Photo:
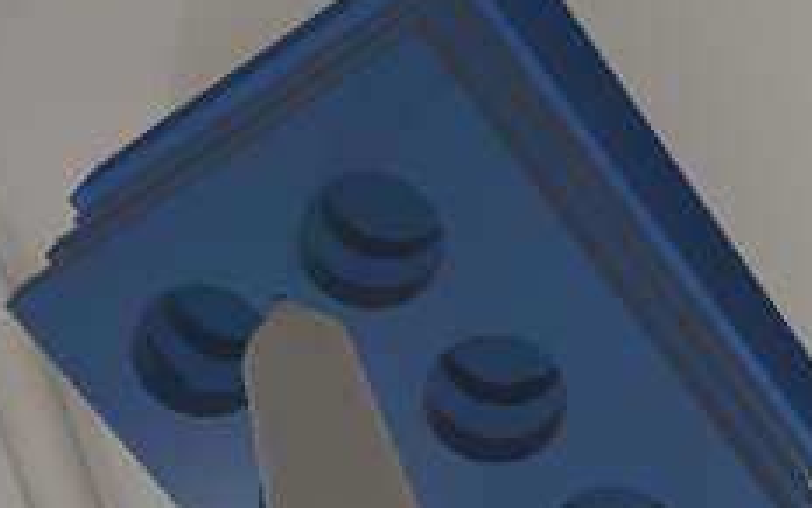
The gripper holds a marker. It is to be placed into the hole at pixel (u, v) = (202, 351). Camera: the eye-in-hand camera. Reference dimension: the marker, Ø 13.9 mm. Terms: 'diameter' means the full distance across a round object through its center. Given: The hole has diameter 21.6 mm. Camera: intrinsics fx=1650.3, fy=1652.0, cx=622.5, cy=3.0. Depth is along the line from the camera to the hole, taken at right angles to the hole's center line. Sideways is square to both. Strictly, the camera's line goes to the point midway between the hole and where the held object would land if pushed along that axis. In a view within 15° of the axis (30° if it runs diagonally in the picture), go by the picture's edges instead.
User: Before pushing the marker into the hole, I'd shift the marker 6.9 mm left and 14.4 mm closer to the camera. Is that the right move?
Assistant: No. That move goes the wrong way. Swing the marker's tail end 9.3 degrees left and 16.5 degrees farther from the camera, pivoting on its leading end. Shift the marker 6.9 mm left and 14.4 mm farther from the camera. Then guide it straight in.
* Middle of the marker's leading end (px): [281, 299]
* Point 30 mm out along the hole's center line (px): [146, 460]
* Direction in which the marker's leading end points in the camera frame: [-0.27, -0.08, 0.96]
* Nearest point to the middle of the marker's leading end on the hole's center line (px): [198, 360]
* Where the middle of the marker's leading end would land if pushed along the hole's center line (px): [285, 291]
